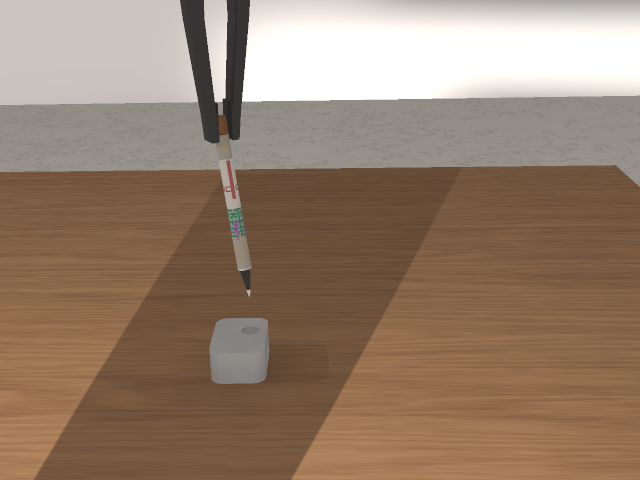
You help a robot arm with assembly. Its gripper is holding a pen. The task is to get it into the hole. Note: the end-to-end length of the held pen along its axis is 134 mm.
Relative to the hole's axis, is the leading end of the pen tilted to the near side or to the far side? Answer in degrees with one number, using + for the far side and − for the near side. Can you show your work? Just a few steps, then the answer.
If it were straight, the pen would be seen about 67° from end-on
It's seen about 73° from end-on
Its top leans 73 - 67 = 6° to the far side, so its leading end points to the near side
=> -6

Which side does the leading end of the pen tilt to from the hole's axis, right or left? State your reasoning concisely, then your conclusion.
Leading end at (249, 296)
50 mm back along its center line: (238, 230)
If it were straight, that would be at (246, 232)
The difference has a component of 7.9 px left
At about 1.39 px/mm, that's 7.9 / 1.39 = 5.7 mm
Its top leans asin(5.7 / 50) = 7° that way, so its leading end points right
=> right

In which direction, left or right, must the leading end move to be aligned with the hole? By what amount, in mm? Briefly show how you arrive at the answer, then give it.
Leading end at (249, 296), hole at (250, 330)
Gap along the axis ≈ 28.5 mm
Pushed straight in, it lands at (251, 331)
Its miss has a component of 1.1 px right
Scale that way ≈ 1.34 px/mm
Offset = 1.1 / 1.34 = 0.8 mm
=> 0.8 mm left
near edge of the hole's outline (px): (250, 334)
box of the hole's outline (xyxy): [241, 326, 259, 334]
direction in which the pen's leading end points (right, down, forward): [0.14, 0.96, 0.25]
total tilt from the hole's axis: 9°
